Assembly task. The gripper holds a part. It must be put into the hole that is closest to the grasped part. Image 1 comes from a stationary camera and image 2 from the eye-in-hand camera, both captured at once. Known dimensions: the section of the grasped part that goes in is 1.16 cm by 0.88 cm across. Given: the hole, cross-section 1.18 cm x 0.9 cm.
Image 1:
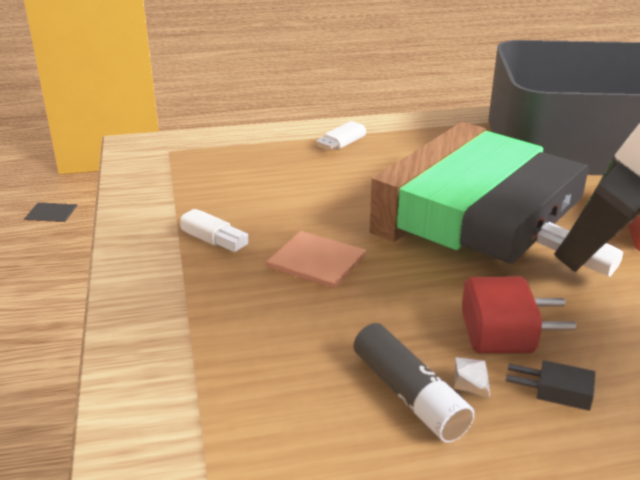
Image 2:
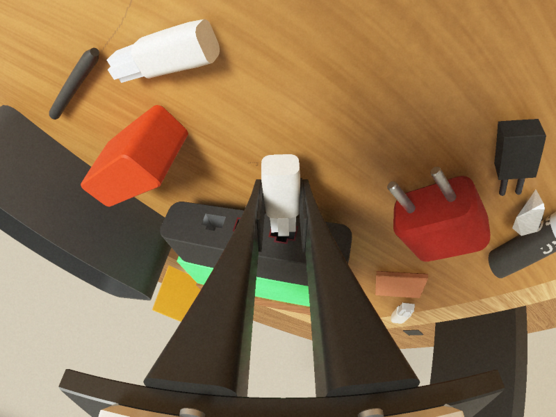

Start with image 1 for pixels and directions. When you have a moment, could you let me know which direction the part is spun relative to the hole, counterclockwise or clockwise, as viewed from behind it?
Counterclockwise
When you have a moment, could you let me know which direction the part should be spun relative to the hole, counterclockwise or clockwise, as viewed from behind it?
Clockwise
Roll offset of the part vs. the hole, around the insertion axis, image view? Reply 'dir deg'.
ccw 14
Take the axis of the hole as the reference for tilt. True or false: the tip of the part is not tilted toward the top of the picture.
False
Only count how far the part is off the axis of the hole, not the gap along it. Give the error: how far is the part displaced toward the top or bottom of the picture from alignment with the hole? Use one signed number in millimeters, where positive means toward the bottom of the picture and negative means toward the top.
+1 mm
